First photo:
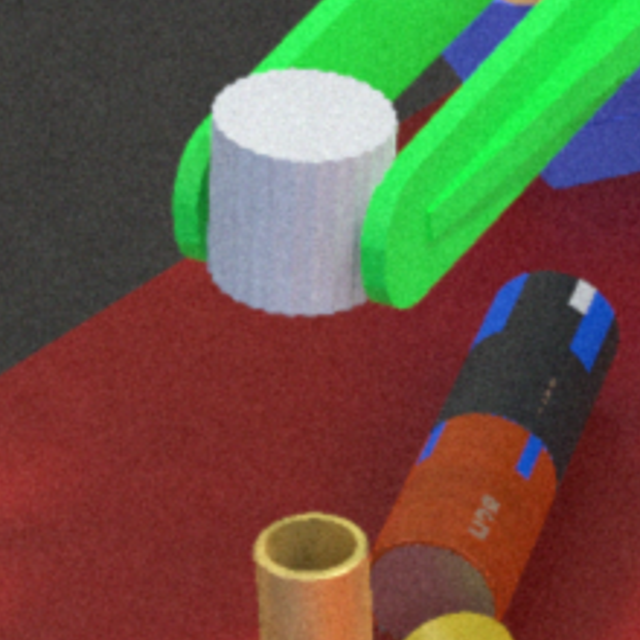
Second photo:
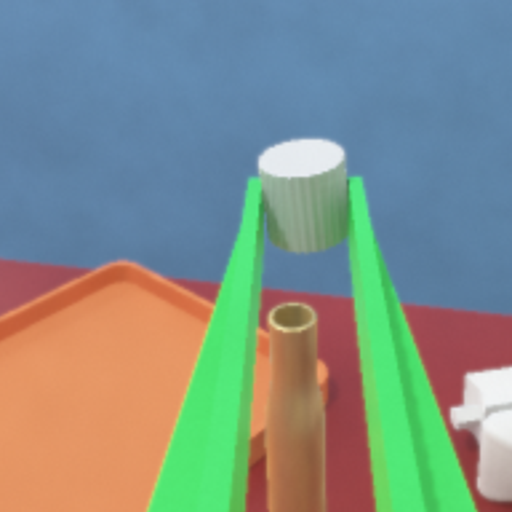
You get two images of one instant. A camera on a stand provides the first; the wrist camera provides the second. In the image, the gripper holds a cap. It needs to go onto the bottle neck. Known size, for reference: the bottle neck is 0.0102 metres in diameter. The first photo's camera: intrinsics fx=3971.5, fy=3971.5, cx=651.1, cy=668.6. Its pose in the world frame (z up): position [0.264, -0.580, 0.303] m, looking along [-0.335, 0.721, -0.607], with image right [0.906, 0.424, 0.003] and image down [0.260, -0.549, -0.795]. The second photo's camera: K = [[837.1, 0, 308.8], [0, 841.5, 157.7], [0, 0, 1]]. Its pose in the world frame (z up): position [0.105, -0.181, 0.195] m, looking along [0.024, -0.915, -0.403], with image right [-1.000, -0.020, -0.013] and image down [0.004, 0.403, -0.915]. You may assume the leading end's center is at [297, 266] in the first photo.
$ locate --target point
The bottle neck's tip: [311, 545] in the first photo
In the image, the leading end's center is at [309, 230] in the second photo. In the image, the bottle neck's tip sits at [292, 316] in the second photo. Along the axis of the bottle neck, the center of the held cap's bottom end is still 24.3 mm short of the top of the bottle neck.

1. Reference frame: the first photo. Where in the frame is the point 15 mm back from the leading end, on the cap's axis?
[304, 118]
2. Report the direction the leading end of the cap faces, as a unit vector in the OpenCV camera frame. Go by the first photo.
[-0.09, 0.79, 0.61]
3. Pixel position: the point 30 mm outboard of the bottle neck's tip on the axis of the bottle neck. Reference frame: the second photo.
[289, 186]
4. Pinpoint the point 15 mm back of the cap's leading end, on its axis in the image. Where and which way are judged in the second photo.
[301, 159]
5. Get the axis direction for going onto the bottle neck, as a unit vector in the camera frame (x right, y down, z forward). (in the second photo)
[0.01, 0.92, 0.40]
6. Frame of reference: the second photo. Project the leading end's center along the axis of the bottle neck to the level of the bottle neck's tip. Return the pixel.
[310, 337]
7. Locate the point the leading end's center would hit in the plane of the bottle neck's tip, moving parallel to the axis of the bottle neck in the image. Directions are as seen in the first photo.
[311, 492]
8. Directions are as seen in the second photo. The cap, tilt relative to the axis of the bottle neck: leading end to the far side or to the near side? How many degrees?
far side, 2 degrees
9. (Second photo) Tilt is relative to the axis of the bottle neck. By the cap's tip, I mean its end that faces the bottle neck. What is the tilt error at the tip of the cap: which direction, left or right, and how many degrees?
Right, 5°
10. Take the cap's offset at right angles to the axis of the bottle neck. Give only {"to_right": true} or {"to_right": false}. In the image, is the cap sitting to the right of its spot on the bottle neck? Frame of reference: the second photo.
{"to_right": true}
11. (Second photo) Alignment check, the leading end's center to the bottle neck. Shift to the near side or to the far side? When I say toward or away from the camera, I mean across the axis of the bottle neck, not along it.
far side
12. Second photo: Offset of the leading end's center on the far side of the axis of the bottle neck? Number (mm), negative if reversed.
-7.4
